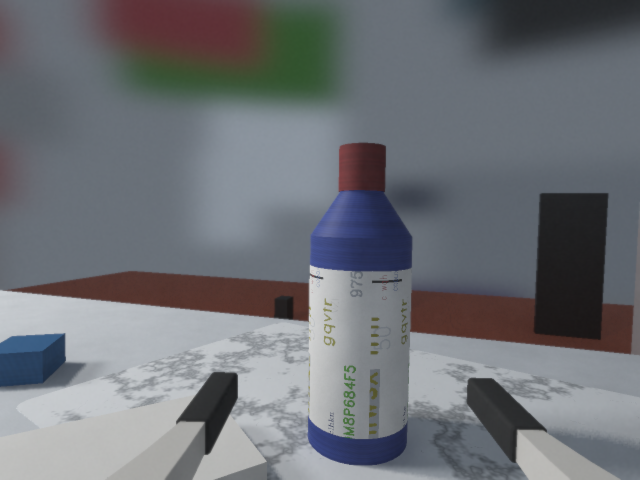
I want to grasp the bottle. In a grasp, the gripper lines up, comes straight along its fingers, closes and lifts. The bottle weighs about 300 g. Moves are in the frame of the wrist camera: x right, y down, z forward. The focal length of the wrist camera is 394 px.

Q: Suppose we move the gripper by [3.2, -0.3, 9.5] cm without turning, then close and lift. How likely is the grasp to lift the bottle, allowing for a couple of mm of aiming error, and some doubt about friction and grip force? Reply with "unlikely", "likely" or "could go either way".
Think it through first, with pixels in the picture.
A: Open fingertips: [323, 322] and [460, 325]
Their height above the table: 7.2 cm
Way in: a finger hits the bottle at [323, 336].
Answer: unlikely

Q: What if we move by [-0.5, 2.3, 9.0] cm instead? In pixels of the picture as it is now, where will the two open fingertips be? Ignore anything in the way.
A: [261, 369] and [401, 372]

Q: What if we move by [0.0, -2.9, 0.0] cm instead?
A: [238, 305] and [466, 309]
